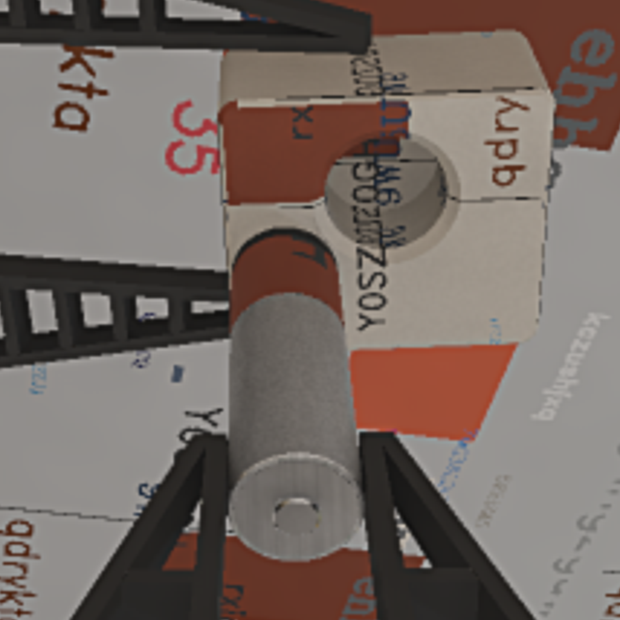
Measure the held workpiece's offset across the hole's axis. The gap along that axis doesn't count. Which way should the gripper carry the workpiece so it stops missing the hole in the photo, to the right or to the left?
It should carry it to the right.

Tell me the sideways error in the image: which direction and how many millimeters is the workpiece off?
Left, 14.2 mm

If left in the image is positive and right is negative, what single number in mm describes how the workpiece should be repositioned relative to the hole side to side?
-14.2 mm

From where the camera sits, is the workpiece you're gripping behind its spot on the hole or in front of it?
Behind

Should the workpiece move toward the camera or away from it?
toward

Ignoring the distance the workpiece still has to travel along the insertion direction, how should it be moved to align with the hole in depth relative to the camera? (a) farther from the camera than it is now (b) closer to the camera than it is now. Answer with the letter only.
b
